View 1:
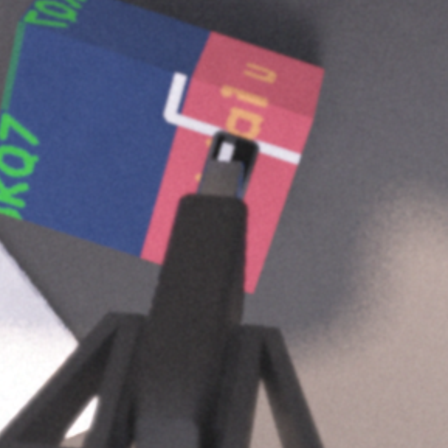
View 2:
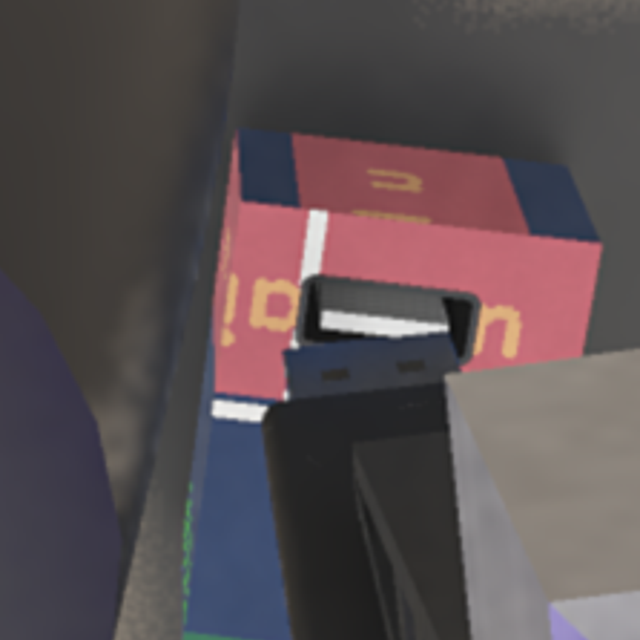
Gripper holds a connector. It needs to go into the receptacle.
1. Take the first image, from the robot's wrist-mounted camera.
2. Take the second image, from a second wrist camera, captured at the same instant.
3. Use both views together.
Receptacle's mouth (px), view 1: x=224, y=181
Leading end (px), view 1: x=223, y=202
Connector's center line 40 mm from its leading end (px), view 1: x=180, y=403
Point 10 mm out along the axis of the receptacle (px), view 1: x=212, y=217
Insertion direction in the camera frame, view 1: [0.11, -0.55, 0.83]
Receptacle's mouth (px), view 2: x=387, y=320
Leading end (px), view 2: x=367, y=366
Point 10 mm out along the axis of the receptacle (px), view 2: x=398, y=380
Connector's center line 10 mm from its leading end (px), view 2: x=383, y=427
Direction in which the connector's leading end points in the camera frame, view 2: [0.05, -0.23, 0.97]
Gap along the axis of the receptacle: 9.9 mm
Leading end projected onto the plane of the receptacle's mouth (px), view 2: x=357, y=308
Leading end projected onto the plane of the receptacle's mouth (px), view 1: x=234, y=167

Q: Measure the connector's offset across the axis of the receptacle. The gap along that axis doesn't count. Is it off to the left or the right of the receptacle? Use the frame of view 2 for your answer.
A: left

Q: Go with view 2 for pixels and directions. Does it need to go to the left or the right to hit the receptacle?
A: right

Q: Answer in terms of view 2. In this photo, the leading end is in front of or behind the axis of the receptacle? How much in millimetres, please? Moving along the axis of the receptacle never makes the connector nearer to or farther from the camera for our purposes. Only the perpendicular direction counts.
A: In front, 1.4 mm

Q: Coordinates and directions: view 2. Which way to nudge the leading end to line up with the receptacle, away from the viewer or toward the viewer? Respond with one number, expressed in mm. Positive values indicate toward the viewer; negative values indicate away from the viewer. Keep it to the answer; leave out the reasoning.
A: -1.4

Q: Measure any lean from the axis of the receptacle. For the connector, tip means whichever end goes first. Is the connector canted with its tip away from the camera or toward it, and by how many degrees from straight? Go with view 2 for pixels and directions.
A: Tip away from the camera, 2°

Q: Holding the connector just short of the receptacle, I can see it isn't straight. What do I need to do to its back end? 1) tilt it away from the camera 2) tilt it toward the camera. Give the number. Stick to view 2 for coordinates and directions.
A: 1

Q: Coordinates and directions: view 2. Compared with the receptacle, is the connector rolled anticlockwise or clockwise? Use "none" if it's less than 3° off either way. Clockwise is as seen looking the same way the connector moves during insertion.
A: Anticlockwise

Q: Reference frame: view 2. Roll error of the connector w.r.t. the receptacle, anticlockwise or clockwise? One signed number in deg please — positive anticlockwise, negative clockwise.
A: 14
